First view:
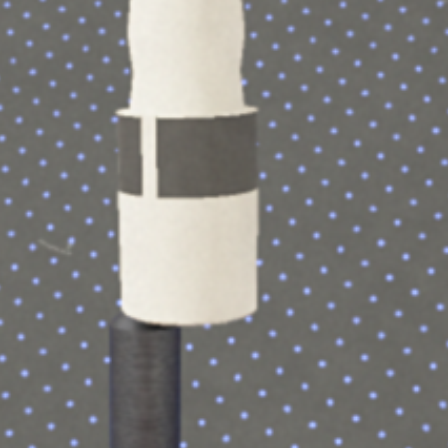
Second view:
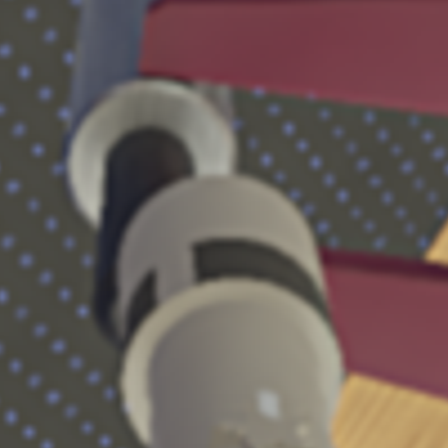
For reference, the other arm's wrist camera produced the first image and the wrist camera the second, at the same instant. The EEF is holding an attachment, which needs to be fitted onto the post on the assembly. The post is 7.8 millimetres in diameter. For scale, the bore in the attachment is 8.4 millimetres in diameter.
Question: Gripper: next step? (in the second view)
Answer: Shift the attachment 5.1 mm left and 3.9 mm farther from the camera. Then guide it straight on.
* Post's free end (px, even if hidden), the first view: (145, 309)
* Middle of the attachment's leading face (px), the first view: (189, 309)
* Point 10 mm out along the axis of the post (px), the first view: (145, 215)
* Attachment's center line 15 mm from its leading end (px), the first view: (187, 162)
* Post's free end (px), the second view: (146, 314)
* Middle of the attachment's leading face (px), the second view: (217, 265)
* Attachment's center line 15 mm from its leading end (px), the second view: (229, 350)
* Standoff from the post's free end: 0.9 mm
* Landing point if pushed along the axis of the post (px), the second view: (217, 261)
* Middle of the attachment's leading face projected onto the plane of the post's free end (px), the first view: (189, 318)
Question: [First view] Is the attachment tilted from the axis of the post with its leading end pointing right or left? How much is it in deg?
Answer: 1.3° right
